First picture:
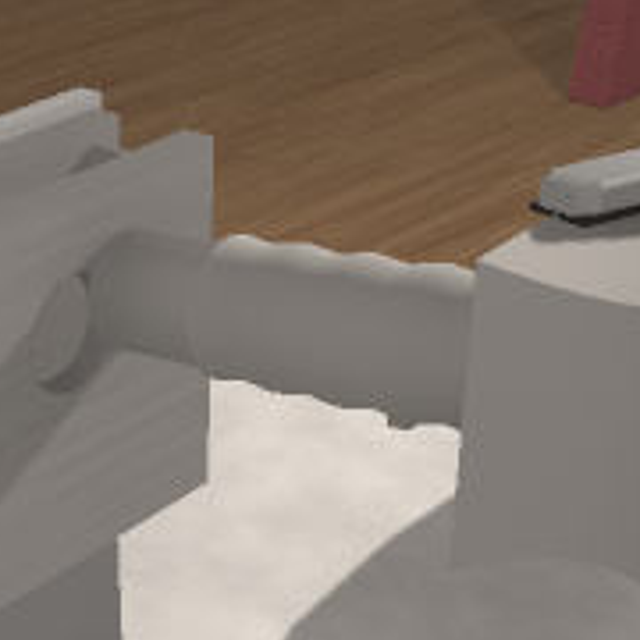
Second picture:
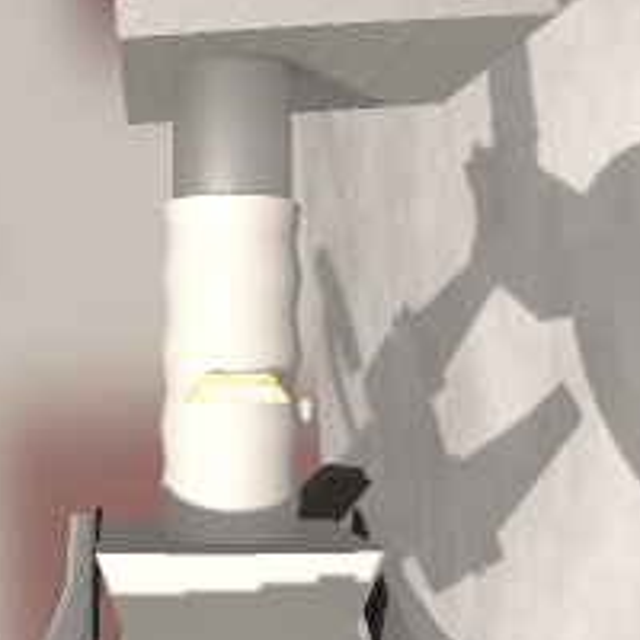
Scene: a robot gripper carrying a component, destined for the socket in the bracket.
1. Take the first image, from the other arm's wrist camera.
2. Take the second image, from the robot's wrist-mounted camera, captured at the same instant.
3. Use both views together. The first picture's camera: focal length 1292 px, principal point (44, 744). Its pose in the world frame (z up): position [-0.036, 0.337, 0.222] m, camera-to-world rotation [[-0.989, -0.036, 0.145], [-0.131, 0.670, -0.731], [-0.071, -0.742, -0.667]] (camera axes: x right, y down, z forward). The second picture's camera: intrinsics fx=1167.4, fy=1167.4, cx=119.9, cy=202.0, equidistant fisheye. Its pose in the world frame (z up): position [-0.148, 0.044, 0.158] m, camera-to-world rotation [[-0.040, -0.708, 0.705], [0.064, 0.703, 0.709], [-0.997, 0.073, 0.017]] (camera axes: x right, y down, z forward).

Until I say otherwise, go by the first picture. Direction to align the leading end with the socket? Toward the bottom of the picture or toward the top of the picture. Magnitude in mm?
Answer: 8.4 mm down

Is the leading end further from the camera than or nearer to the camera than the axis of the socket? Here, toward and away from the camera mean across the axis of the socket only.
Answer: Further

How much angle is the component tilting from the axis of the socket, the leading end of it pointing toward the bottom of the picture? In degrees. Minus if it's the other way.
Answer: 6

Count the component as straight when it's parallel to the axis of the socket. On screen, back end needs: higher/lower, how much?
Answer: Lower, 6°
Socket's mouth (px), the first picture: (73, 334)
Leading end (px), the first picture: (123, 289)
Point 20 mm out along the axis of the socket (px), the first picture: (175, 373)
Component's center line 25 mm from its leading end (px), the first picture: (262, 314)
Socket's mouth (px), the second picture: (252, 78)
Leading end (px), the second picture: (232, 72)
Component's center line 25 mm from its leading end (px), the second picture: (232, 244)
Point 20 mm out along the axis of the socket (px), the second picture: (263, 208)
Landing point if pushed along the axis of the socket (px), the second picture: (231, 65)
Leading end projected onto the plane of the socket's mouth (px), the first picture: (118, 287)

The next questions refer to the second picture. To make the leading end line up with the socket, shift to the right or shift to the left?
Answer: Right

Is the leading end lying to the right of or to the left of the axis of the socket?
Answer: Left

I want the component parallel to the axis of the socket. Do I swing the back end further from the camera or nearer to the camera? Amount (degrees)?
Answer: 4 degrees further
